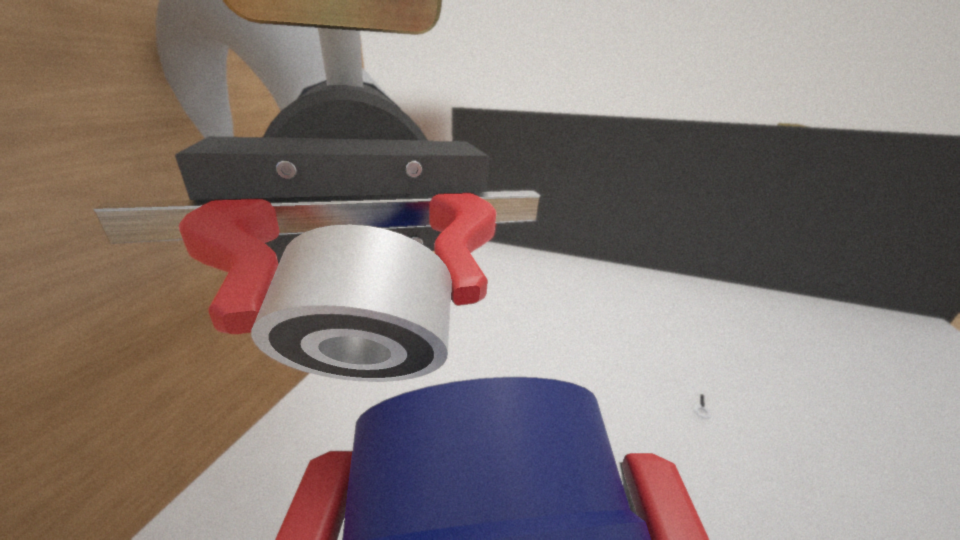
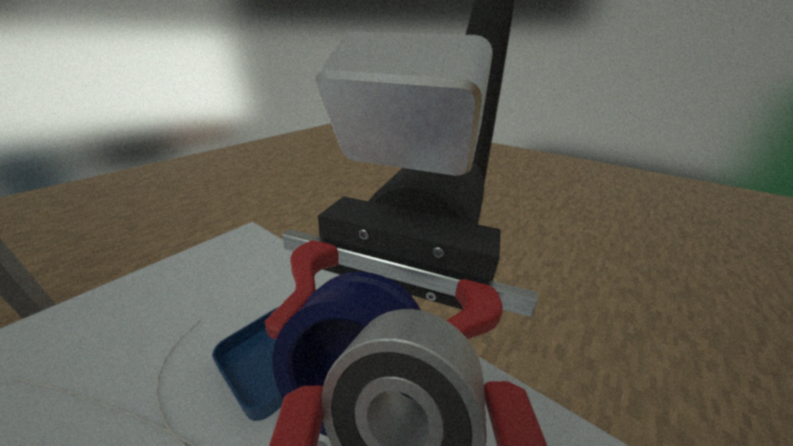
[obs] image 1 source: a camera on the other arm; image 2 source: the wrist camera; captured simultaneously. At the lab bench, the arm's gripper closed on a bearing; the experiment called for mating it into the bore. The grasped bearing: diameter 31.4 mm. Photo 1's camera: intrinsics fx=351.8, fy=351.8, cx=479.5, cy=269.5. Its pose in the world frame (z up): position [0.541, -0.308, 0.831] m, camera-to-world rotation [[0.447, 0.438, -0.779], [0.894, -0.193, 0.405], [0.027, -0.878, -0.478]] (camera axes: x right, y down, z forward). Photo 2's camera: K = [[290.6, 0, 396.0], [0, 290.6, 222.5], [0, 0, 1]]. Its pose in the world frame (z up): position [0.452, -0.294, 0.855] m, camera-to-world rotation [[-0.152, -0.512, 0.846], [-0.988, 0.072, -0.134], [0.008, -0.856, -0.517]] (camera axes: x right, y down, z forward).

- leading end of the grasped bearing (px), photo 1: (355, 351)
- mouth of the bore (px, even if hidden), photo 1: (478, 422)
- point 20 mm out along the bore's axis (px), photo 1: (470, 327)
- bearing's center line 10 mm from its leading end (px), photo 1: (366, 301)
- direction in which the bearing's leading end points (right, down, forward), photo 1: [0.00, 0.81, -0.59]
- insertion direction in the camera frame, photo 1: [0.10, 0.78, -0.62]
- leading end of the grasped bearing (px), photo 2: (413, 375)
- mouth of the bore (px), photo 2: (341, 373)
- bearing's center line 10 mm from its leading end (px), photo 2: (403, 404)
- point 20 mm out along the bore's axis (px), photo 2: (308, 432)
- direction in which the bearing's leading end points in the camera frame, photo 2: [0.26, -0.08, 0.96]
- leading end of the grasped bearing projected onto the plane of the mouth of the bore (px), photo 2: (418, 350)
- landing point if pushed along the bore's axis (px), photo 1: (347, 412)
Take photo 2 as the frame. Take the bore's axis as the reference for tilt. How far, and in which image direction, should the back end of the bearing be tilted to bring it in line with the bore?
6° to the right
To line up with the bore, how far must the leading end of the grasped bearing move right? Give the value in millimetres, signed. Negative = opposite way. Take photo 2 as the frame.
-17.3
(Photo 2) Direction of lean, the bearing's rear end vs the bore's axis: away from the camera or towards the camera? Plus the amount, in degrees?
1° towards
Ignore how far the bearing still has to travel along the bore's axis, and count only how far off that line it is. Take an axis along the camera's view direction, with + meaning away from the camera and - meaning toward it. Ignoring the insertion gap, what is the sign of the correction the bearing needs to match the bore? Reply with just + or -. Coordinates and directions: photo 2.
+
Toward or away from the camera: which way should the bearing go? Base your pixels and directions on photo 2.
Away from the camera
